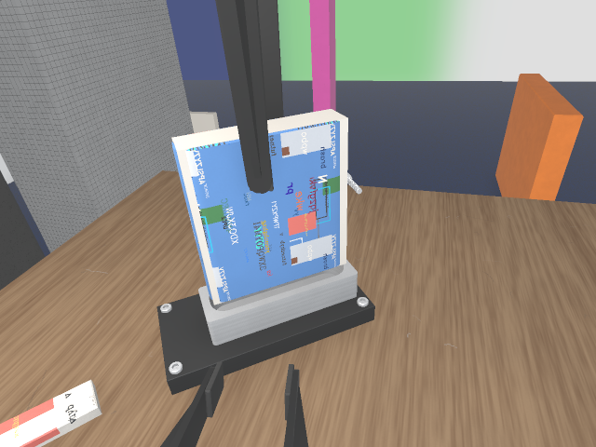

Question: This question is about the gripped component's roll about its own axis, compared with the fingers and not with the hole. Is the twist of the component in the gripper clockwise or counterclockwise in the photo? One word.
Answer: counterclockwise

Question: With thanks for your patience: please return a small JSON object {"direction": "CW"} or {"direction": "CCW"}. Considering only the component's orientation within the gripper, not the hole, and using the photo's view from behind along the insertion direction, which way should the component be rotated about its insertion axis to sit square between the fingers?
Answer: {"direction": "CW"}
